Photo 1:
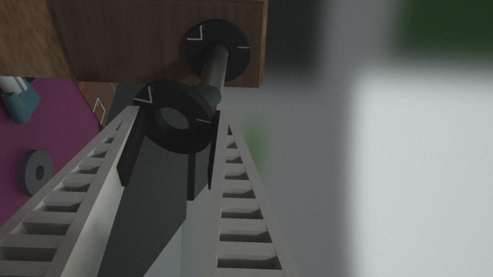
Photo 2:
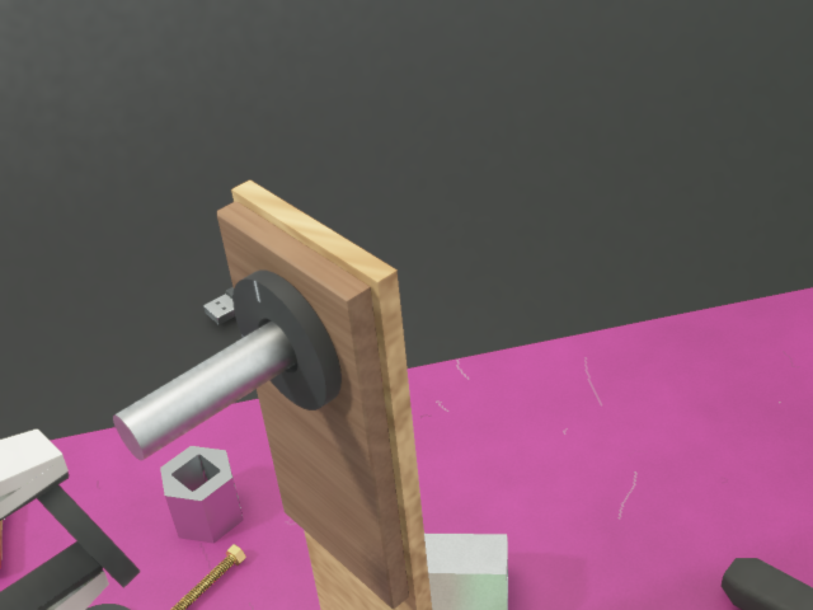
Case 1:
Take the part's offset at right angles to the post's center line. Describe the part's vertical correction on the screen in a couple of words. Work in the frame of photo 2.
Move it up
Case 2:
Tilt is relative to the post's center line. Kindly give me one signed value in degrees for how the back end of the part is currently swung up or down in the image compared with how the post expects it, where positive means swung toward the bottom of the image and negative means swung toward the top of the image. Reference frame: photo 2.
+11°
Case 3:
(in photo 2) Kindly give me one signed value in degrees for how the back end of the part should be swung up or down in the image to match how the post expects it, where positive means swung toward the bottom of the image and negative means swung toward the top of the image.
-11°
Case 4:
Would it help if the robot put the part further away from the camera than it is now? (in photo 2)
No
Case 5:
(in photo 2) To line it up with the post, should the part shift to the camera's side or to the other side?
the camera's side
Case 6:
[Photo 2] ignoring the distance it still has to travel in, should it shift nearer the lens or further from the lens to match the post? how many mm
nearer the lens, 6.8 mm
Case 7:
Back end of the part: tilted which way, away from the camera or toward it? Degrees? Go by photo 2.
Away from the camera, 9°
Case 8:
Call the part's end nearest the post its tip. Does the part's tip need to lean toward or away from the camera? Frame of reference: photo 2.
It needs to lean away from the camera.
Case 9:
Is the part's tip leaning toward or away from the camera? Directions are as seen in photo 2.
It's leaning toward the camera.
